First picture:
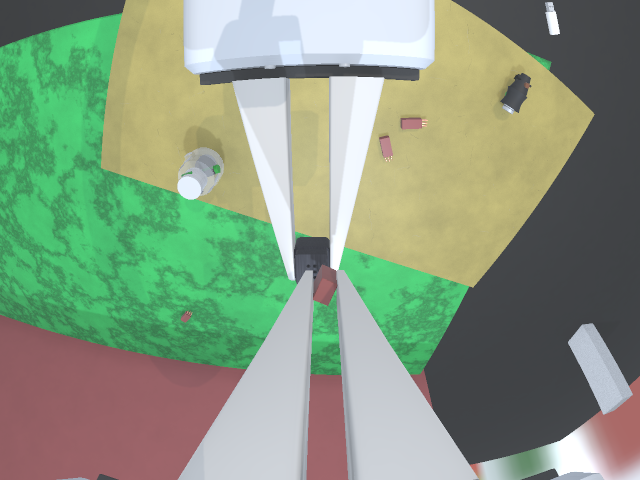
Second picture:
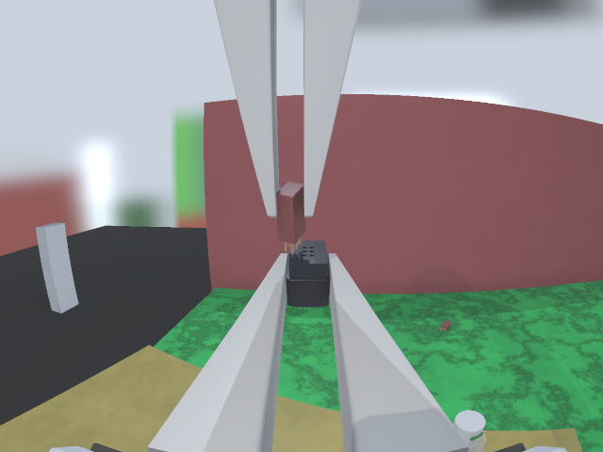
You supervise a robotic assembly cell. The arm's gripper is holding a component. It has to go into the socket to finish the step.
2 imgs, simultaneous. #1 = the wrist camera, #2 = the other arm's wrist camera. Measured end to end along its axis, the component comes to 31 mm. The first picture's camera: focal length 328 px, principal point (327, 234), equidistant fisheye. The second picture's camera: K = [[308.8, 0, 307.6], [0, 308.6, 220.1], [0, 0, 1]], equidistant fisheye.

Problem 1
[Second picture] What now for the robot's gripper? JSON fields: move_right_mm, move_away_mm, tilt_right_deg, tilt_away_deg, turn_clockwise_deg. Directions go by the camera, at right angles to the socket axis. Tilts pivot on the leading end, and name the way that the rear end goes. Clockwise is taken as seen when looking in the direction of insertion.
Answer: {"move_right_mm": 7.0, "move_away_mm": 0.4, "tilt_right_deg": 1, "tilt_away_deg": 9, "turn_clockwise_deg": -24}
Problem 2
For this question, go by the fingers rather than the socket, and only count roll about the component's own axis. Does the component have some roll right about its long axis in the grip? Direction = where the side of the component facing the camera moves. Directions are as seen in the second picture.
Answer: no
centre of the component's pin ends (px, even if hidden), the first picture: (324, 272)
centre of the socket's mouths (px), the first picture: (311, 272)
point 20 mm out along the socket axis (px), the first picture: (310, 289)
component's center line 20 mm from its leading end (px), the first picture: (324, 284)
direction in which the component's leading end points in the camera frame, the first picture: [-0.02, -0.17, 0.98]
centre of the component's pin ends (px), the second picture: (293, 247)
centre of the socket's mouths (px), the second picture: (308, 251)
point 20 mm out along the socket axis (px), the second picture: (308, 212)
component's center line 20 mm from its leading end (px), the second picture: (291, 210)
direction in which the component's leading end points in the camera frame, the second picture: [0.01, 0.82, 0.57]
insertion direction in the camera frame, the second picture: [0.00, 0.90, 0.43]
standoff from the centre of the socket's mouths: 2.5 mm
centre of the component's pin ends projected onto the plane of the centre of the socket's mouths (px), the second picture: (293, 251)
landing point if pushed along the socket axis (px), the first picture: (324, 271)
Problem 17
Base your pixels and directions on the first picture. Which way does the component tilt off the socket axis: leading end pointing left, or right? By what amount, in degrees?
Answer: 0°
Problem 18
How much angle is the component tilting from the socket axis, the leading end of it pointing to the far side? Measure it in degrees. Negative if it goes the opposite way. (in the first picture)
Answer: 9
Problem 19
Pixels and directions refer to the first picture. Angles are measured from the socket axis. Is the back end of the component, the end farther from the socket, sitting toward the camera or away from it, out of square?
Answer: Toward the camera
